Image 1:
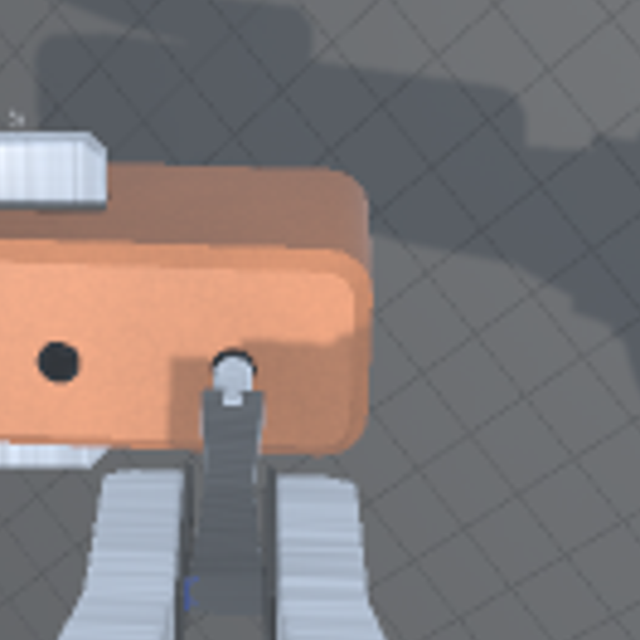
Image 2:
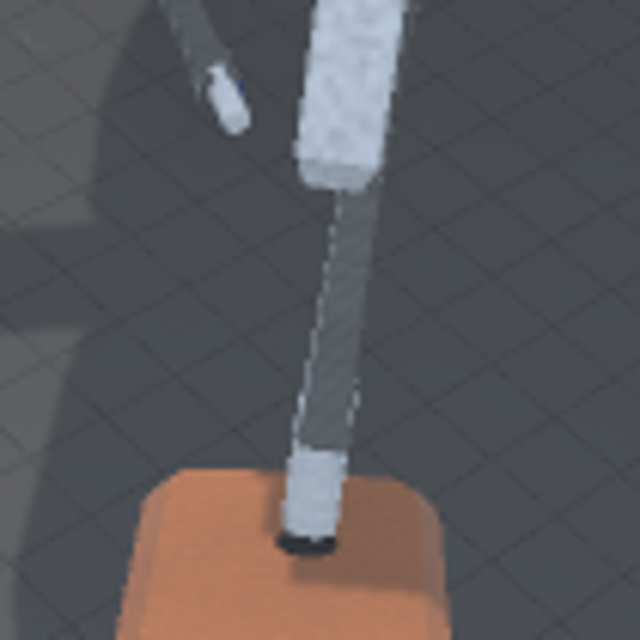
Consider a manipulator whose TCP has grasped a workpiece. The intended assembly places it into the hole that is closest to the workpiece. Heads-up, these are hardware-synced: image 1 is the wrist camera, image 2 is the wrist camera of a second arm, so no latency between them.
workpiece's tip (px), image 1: [233, 373]
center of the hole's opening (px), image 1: [233, 369]
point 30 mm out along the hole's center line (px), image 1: [209, 507]
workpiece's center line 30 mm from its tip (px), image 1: [227, 541]
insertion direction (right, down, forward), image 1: [0.07, -0.32, 0.94]
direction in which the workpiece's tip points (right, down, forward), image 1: [0.02, -0.40, 0.92]
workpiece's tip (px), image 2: [308, 527]
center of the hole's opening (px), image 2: [306, 542]
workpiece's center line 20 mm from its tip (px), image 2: [351, 242]
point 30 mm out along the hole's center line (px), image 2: [335, 106]
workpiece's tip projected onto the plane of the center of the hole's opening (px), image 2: [307, 542]
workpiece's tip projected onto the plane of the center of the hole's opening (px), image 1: [234, 369]
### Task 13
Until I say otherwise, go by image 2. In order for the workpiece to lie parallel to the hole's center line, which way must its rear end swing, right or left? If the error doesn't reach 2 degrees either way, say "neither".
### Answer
left
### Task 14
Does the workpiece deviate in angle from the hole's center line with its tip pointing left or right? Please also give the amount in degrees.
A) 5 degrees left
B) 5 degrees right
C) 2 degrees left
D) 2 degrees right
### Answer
A
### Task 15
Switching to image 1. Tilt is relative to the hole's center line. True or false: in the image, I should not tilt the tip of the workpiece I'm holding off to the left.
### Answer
True
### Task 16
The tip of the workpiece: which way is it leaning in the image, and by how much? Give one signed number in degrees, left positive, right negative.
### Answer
3°
